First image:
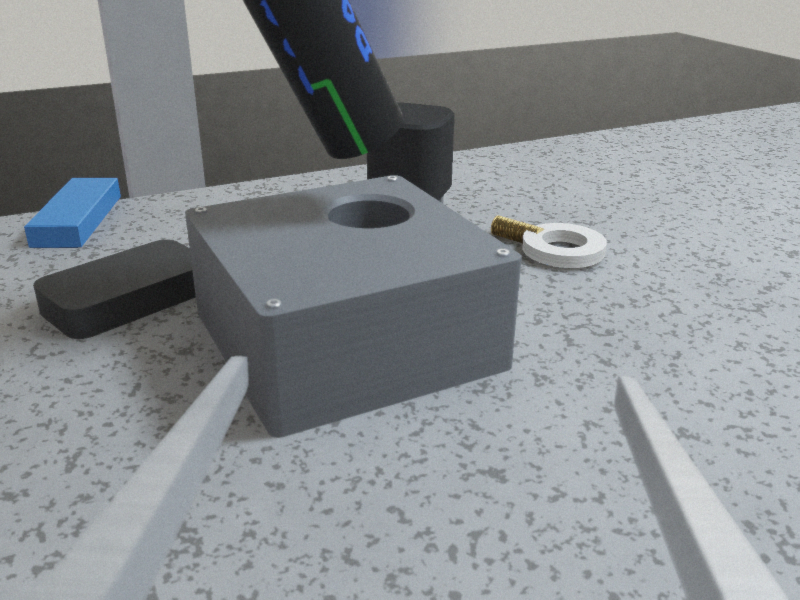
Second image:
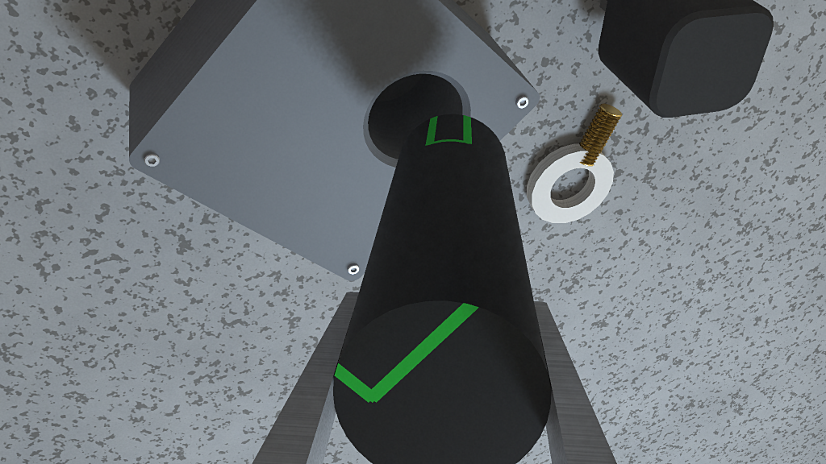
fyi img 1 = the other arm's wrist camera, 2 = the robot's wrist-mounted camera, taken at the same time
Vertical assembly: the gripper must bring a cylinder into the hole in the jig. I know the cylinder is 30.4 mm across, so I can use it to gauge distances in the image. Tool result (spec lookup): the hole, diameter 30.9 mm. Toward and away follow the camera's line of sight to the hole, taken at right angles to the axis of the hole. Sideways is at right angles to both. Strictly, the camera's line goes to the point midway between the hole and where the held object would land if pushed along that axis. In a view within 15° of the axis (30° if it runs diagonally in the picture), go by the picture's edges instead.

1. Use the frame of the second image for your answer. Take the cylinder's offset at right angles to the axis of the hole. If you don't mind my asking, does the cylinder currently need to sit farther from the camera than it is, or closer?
farther

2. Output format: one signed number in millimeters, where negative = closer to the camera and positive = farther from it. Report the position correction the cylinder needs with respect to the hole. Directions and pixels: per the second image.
1.1

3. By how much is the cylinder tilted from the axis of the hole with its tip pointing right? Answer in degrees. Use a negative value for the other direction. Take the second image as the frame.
9

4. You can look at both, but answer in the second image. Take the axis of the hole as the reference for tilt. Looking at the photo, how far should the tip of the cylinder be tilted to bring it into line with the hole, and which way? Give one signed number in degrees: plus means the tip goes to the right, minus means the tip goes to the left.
-9°

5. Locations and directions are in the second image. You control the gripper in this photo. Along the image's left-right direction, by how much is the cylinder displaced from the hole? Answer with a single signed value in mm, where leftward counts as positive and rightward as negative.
-2.2 mm

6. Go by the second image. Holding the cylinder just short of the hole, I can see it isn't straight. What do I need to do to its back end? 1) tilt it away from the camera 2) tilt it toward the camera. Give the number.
1

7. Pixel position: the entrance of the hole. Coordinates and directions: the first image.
(368, 210)

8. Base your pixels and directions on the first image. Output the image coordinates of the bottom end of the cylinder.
(364, 132)

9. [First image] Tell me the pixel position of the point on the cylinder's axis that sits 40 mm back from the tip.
(313, 33)

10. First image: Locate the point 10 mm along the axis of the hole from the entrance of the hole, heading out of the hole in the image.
(368, 184)

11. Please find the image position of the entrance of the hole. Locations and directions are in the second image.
(417, 121)

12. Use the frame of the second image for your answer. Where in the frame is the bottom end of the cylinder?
(452, 167)

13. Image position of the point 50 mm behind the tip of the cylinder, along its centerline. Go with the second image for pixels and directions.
(449, 231)

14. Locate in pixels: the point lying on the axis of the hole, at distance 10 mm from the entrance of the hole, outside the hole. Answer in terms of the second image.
(427, 138)

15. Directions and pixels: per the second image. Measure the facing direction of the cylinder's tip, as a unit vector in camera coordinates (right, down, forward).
[0.06, -0.36, 0.93]

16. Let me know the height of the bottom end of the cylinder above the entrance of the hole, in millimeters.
29.1 mm

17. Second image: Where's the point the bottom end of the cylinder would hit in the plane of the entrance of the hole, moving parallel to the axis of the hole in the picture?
(422, 115)

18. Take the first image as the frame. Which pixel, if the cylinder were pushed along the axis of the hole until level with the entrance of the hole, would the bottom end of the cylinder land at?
(365, 208)

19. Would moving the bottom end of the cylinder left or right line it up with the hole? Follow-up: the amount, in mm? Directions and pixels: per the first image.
right, 1.3 mm

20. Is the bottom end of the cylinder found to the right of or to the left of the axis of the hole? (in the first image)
left
